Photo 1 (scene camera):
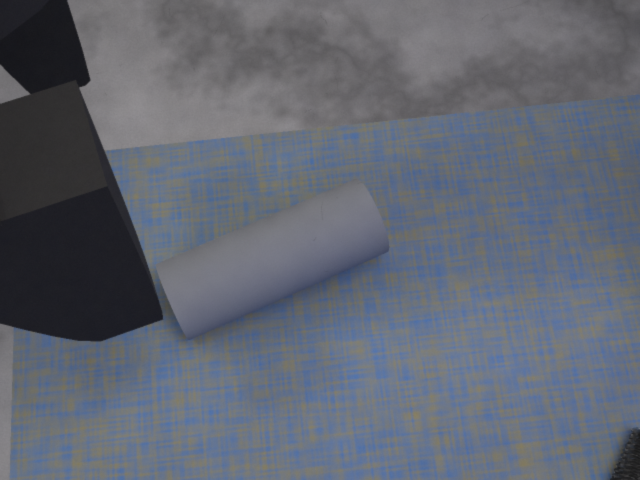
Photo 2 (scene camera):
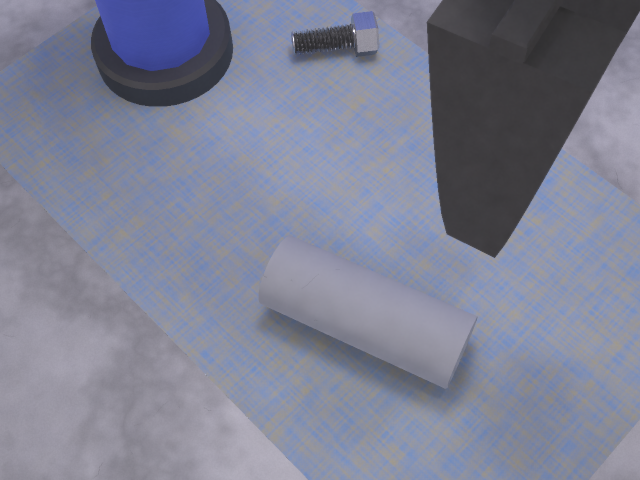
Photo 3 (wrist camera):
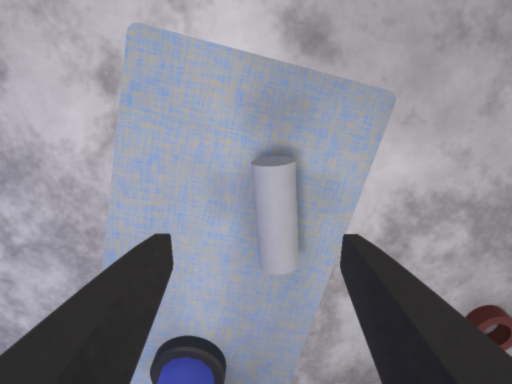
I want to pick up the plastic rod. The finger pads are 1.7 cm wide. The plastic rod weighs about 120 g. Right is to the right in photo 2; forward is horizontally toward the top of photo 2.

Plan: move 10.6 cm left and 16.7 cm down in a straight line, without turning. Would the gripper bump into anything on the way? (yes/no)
yes
